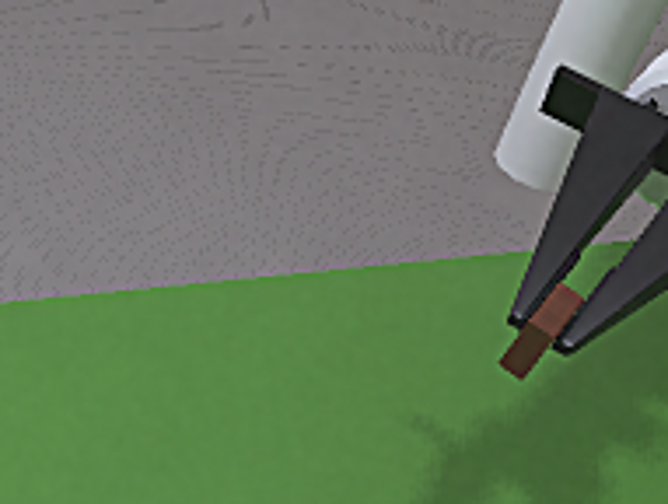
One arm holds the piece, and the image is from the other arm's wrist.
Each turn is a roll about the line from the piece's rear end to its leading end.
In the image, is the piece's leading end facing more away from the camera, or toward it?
toward
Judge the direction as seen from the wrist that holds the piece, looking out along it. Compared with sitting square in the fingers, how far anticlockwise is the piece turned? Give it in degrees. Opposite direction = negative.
+9
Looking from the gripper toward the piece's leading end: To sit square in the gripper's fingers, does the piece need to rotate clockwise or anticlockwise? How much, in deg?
clockwise, 9°
